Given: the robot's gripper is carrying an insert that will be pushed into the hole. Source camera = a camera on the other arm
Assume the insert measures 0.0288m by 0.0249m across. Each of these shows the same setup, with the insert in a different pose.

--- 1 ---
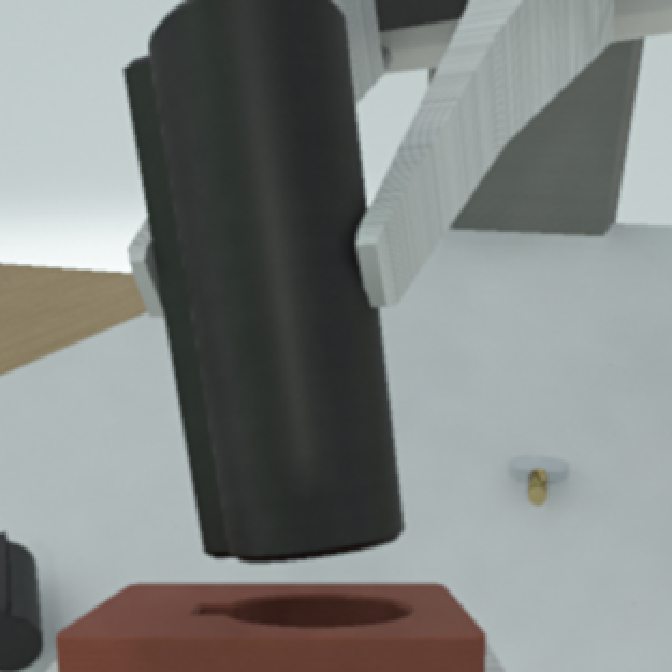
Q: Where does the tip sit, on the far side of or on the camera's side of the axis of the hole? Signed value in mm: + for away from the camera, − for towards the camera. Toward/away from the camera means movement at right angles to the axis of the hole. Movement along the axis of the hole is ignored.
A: -2.7

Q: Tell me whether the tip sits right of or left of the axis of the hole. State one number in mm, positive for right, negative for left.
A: +0.1
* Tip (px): (318, 548)
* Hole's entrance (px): (317, 608)
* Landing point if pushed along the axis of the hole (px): (318, 612)

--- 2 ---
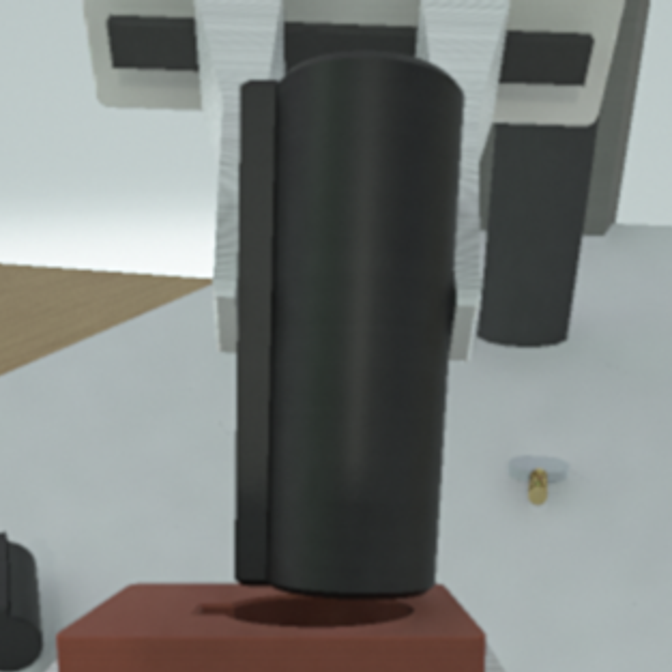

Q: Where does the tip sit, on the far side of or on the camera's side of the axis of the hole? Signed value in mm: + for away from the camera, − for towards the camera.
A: -0.1

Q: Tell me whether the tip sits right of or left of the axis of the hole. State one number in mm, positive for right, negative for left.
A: +4.5
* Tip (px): (349, 588)
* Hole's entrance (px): (317, 608)
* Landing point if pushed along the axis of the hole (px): (349, 608)

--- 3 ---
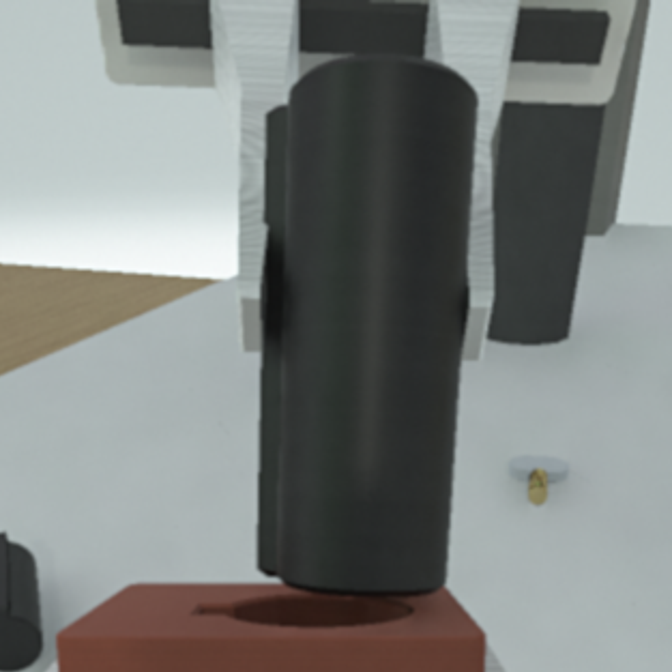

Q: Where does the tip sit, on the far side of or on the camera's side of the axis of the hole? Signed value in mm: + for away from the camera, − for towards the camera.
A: +1.1

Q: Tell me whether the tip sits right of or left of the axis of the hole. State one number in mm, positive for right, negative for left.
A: +6.3
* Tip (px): (360, 585)
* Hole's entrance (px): (317, 608)
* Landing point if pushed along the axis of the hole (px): (360, 607)

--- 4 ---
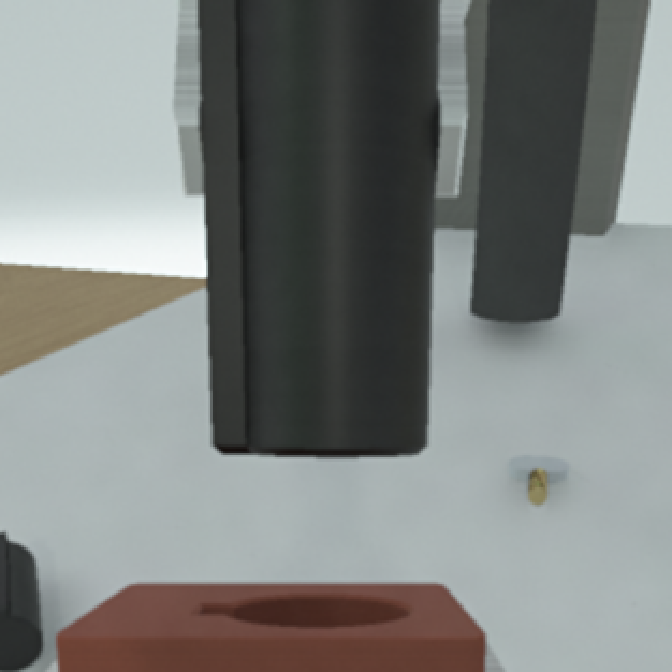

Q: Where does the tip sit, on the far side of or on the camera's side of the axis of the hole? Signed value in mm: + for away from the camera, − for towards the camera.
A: -4.5

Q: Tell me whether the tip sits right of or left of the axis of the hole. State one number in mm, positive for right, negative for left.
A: +2.6
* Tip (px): (336, 454)
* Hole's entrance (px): (317, 608)
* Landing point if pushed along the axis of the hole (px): (335, 614)

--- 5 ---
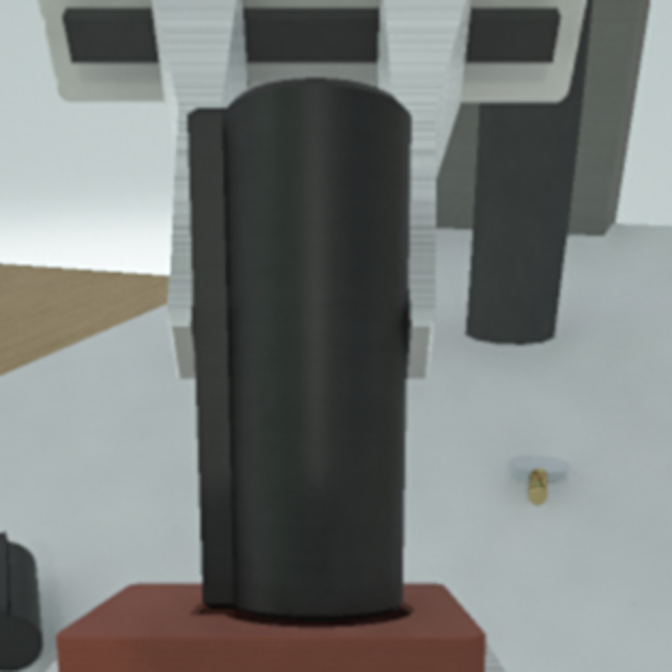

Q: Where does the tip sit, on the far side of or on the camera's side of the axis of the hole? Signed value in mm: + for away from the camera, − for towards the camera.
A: 0.0

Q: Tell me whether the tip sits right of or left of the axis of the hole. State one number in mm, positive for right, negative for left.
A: 0.0
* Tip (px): (317, 607)
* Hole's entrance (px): (317, 608)
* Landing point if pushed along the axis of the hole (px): (317, 608)
